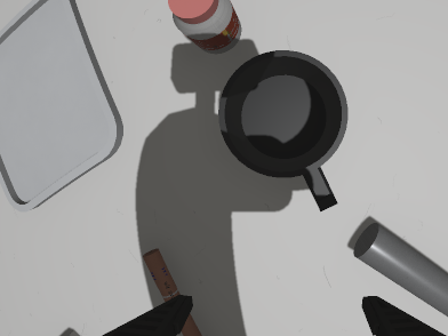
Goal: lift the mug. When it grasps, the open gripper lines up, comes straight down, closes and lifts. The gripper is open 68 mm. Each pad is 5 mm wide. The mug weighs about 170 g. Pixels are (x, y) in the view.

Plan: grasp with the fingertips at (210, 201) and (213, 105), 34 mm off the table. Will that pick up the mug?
No.
